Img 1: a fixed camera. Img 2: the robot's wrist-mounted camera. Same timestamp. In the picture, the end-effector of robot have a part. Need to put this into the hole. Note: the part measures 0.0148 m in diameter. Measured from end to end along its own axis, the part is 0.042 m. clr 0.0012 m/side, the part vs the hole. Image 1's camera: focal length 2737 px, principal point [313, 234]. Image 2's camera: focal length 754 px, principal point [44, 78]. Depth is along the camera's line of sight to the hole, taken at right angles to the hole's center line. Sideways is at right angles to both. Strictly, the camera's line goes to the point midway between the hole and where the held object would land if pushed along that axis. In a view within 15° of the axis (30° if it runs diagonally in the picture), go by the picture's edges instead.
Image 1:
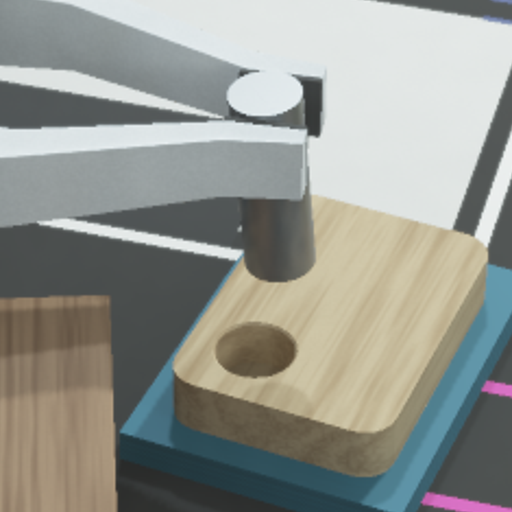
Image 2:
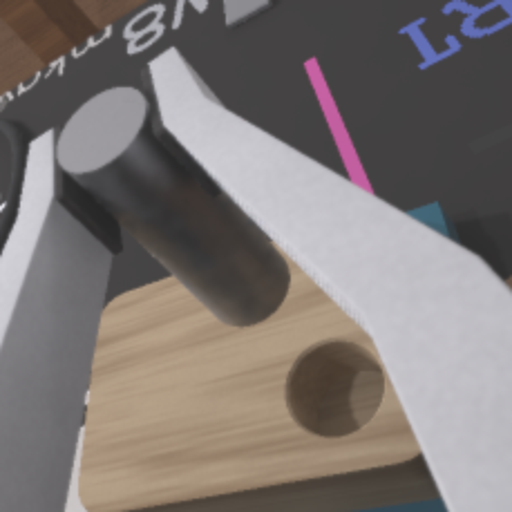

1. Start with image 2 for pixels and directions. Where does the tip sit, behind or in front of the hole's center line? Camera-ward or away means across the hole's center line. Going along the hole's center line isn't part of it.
behind
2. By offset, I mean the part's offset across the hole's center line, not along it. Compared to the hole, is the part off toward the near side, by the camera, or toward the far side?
Toward the far side, 4.8 mm.
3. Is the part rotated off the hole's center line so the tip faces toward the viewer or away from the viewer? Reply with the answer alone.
away
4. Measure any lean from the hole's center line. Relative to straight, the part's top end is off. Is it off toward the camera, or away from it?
toward
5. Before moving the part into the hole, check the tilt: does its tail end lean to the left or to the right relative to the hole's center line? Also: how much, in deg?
0 deg
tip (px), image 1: [280, 259]
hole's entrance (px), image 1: [255, 349]
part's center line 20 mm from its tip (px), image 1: [273, 182]
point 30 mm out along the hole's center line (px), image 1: [256, 237]
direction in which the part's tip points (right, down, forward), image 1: [0.06, 0.77, 0.63]
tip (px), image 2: [247, 284]
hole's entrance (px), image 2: [333, 385]
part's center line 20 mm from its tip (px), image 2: [183, 217]
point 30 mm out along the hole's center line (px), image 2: [239, 288]
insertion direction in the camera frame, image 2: [0.64, 0.66, 0.40]
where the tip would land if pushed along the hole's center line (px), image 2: [321, 362]
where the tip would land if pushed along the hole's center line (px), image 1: [278, 351]
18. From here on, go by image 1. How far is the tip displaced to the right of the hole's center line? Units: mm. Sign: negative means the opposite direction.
+5.0
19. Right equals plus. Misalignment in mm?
5.0 mm
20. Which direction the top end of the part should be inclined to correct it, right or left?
It should be inclined to the right.
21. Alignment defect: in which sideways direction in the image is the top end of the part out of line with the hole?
Left
